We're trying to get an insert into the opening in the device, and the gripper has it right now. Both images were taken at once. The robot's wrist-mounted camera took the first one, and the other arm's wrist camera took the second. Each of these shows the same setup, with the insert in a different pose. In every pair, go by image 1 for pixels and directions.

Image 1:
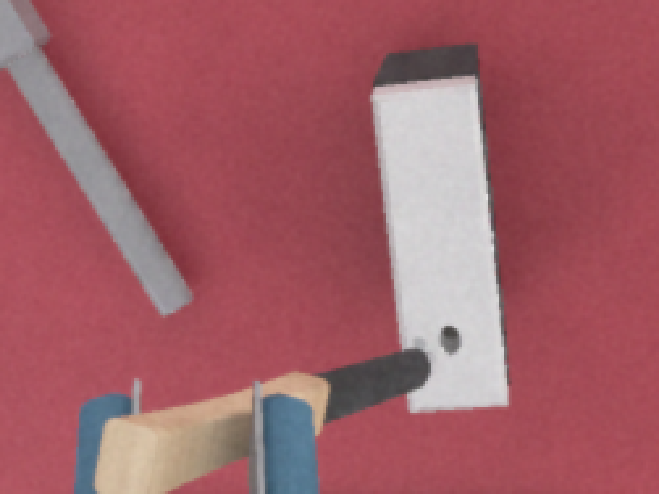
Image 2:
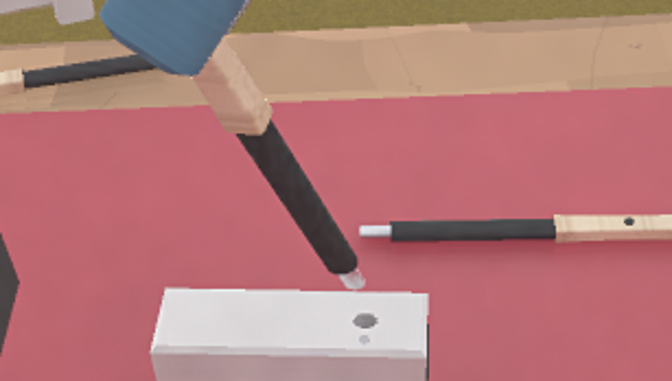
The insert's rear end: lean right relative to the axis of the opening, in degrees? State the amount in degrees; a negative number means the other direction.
-15

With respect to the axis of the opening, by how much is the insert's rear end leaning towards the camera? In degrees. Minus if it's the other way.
13

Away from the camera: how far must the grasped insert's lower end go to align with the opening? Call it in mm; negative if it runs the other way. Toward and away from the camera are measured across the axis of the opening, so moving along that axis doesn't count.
0.9

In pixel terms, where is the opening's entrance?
(450, 340)

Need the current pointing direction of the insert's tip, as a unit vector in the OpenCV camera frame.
[0.39, 0.01, 0.92]

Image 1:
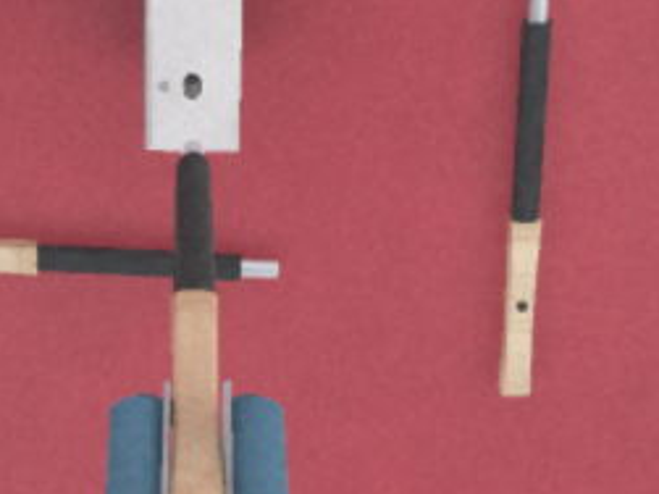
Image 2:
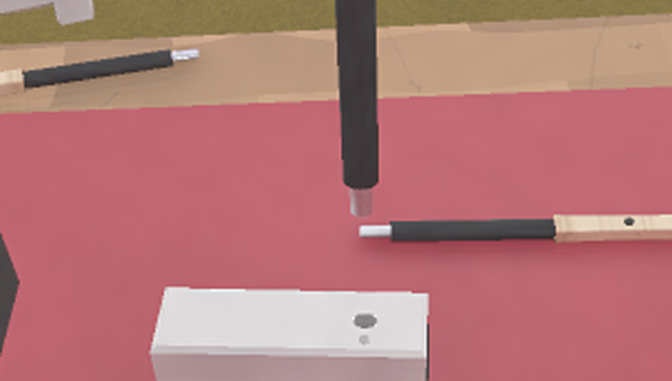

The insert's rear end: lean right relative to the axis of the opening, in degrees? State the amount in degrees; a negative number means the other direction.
0

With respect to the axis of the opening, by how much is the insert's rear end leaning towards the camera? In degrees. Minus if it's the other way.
0

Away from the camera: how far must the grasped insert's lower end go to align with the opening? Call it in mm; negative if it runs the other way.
0.0

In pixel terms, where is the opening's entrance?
(192, 86)

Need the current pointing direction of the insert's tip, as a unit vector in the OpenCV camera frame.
[-0.04, -0.41, 0.91]

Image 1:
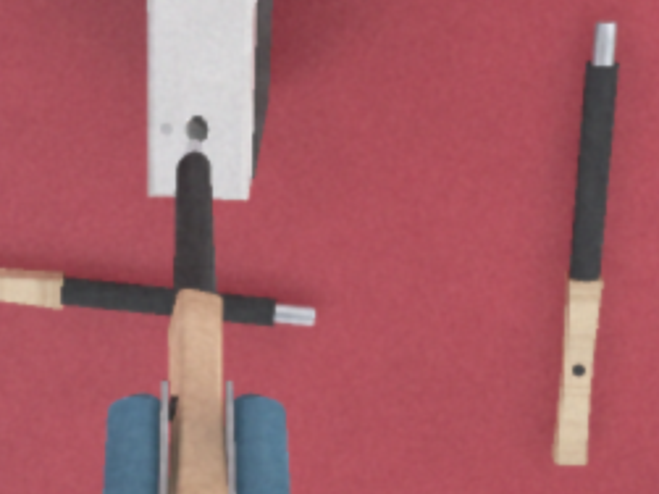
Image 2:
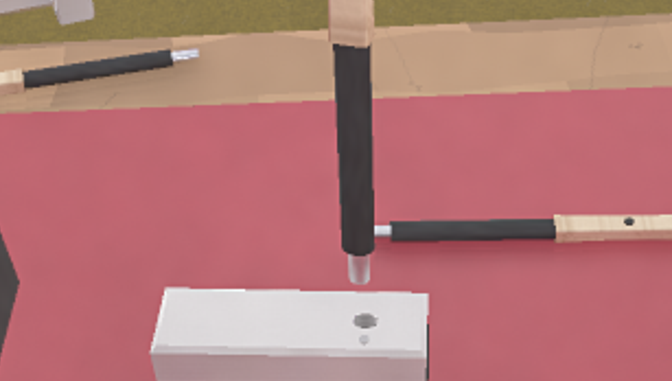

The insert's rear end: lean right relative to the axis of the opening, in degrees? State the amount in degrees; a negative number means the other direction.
6

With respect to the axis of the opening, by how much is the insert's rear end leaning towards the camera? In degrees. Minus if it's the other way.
2

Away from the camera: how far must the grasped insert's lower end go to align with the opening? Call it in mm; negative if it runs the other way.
1.1

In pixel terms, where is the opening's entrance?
(197, 130)

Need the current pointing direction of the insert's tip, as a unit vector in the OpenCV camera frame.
[-0.04, -0.41, 0.91]

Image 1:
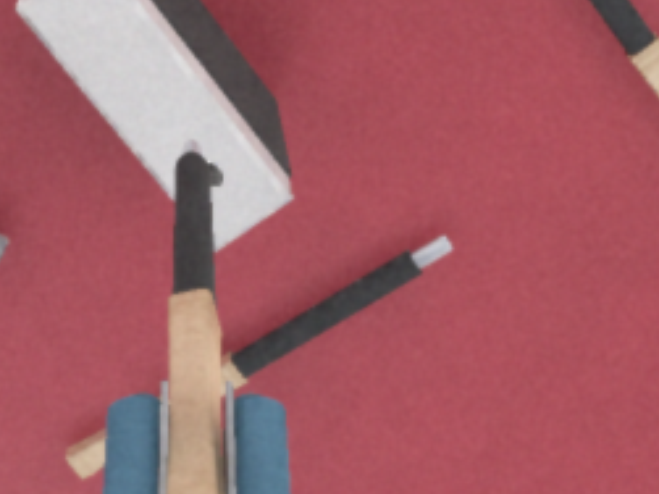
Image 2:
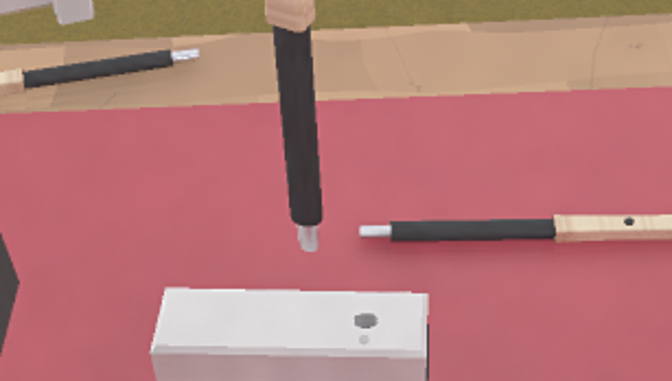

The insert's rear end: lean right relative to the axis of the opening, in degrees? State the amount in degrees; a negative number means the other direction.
0

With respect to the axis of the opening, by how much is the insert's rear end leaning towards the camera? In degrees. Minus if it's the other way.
0

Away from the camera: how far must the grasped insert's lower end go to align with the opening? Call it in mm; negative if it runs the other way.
10.5

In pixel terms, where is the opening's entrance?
(210, 175)

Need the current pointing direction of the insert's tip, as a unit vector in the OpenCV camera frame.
[-0.04, -0.41, 0.91]
